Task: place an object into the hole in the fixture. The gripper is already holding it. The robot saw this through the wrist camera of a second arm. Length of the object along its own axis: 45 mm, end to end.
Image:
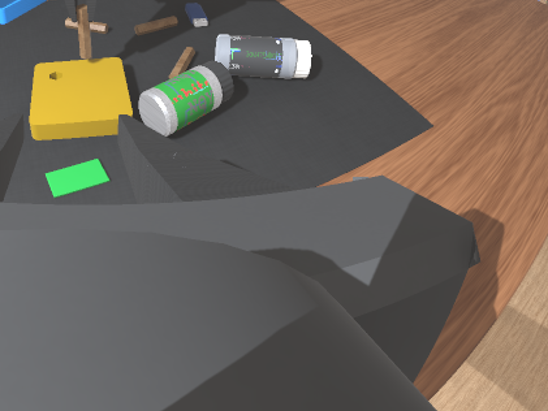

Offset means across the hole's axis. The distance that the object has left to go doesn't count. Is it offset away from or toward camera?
Away

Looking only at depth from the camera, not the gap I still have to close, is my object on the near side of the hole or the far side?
It's on the far side.

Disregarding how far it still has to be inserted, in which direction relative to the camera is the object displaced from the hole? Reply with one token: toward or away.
away

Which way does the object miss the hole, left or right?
right

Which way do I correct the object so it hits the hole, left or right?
left
